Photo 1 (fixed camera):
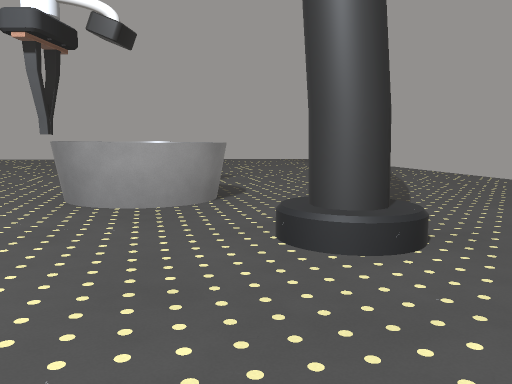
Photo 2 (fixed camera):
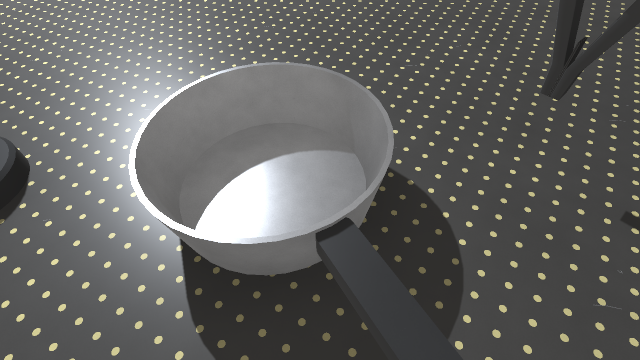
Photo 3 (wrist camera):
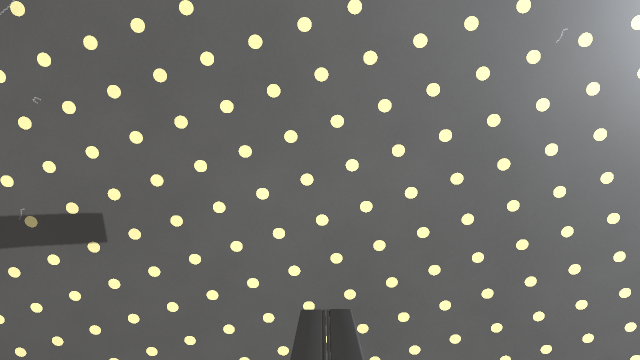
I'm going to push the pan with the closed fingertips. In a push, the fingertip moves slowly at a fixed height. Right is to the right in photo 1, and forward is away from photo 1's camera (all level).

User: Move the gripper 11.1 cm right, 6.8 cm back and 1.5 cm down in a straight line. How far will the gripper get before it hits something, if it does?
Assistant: About 10.5 cm
